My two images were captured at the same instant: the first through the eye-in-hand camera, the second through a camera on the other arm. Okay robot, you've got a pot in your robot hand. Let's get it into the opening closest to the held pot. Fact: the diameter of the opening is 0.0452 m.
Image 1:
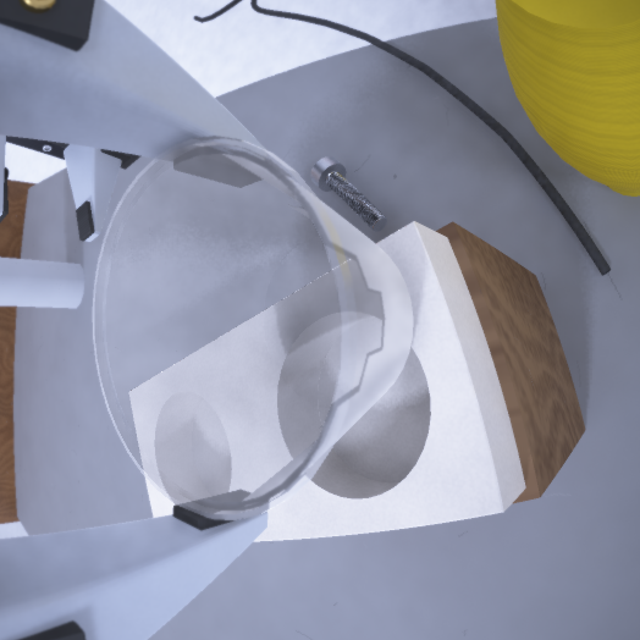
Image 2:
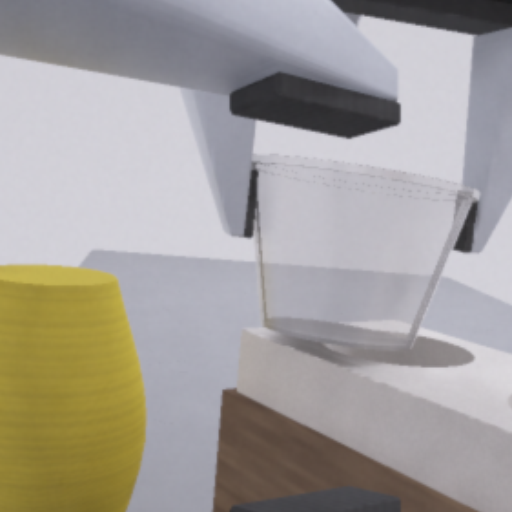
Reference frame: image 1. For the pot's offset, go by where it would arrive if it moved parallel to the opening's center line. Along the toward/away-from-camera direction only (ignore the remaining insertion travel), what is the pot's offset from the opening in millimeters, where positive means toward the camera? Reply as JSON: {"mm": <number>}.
{"mm": -1}

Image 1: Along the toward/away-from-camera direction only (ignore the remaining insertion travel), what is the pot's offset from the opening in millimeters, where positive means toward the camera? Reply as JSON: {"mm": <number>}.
{"mm": -1}

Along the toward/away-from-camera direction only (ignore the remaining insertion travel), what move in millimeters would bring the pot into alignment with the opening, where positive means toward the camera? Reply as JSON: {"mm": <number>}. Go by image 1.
{"mm": 1}

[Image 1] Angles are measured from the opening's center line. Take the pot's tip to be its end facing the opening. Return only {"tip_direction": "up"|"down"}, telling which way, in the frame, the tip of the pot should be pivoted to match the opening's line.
{"tip_direction": "down"}

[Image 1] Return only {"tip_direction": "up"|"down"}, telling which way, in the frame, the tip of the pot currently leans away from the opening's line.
{"tip_direction": "up"}

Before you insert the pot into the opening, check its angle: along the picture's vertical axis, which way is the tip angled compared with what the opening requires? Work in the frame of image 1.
Up

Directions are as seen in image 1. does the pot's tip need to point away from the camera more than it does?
no

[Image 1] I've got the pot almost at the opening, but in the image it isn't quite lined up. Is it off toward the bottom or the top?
top

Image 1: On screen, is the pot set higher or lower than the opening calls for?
higher

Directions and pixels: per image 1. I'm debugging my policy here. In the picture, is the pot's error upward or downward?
Upward
